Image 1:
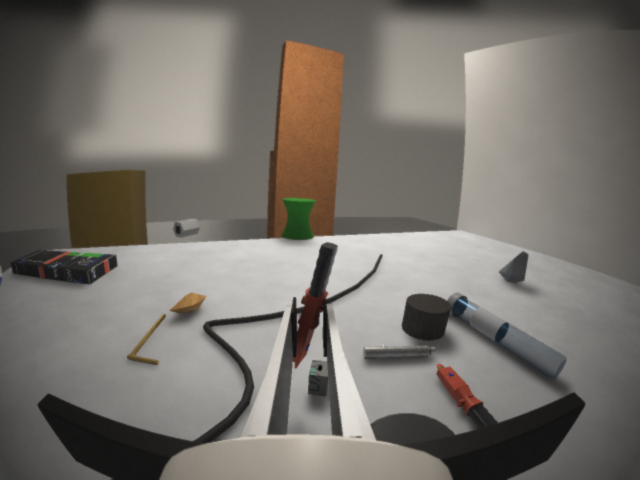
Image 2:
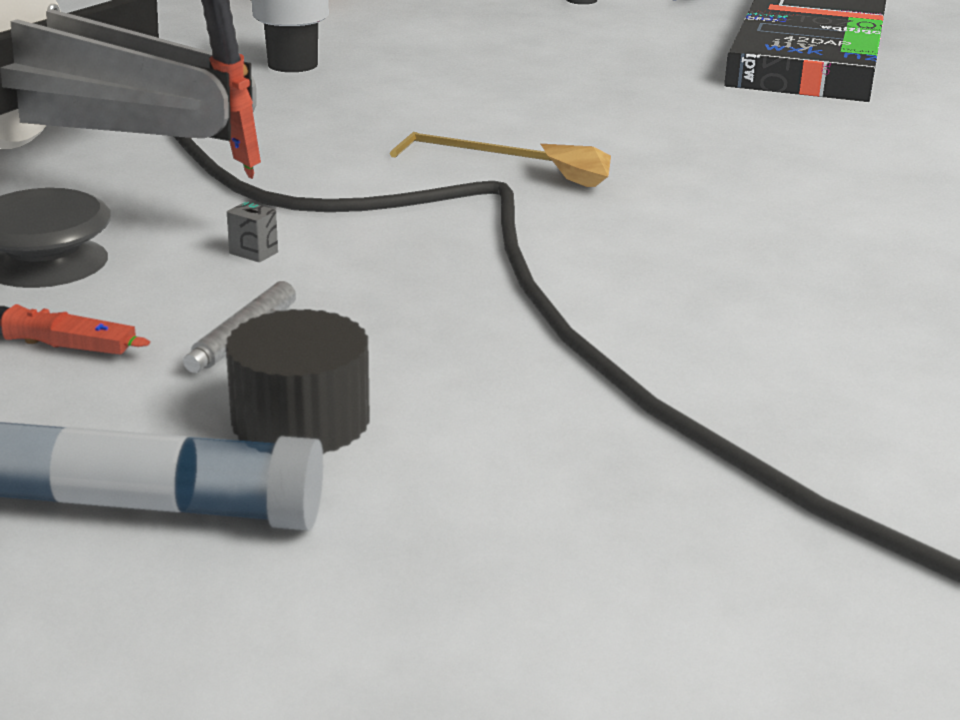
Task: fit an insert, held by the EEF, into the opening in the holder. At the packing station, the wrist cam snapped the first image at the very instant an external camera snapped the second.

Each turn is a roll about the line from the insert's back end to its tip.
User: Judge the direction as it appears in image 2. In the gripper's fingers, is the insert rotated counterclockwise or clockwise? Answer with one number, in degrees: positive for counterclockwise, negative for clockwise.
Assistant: -21.9

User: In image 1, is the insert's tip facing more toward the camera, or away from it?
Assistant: away

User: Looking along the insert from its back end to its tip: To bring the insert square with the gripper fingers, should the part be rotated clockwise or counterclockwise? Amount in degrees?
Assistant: counterclockwise, 21.9°

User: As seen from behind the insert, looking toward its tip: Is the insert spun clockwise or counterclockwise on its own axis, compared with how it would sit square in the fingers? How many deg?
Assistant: clockwise, 21.9°

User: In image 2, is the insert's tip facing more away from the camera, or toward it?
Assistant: away

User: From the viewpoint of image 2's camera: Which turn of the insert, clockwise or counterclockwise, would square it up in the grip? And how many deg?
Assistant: counterclockwise, 21.9°
